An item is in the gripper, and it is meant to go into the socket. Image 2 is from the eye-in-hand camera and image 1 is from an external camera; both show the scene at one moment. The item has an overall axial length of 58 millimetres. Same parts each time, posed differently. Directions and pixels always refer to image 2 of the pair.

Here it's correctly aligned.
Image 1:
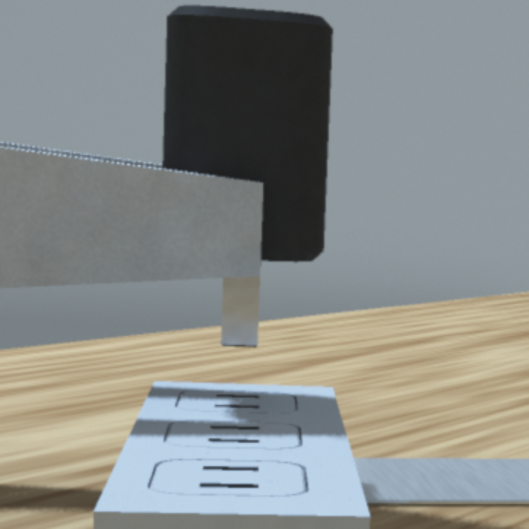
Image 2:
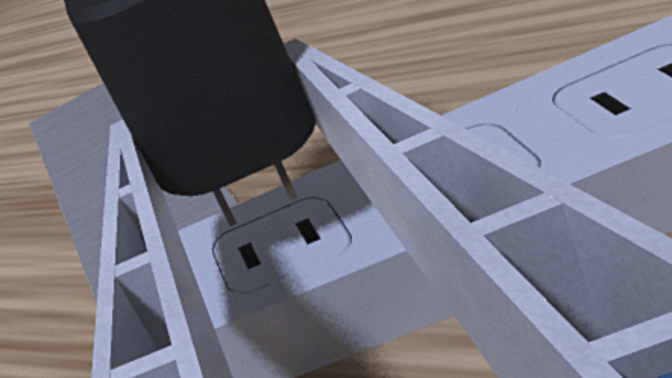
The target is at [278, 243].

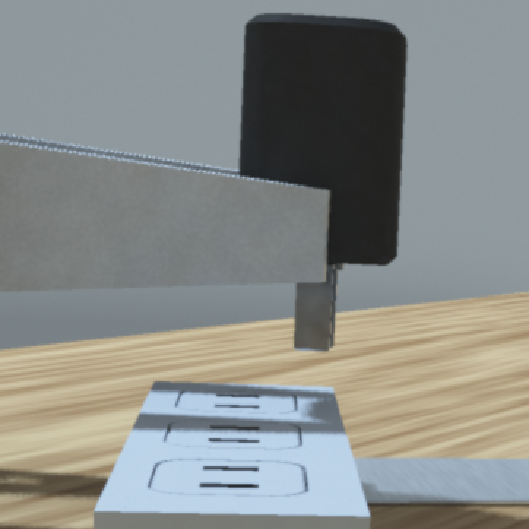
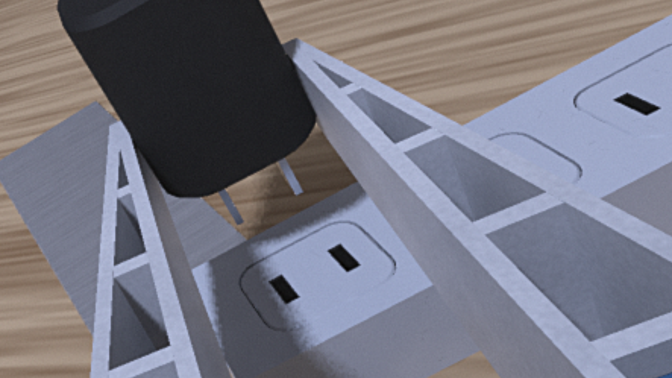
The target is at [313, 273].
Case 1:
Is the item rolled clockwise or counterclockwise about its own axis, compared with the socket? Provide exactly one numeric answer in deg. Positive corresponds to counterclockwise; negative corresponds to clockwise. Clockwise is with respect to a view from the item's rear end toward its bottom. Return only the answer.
-6
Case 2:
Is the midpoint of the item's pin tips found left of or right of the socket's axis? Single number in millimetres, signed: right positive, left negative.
-2
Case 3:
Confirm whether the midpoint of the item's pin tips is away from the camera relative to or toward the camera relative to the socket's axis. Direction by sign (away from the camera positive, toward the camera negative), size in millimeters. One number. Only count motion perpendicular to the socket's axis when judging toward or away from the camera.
13
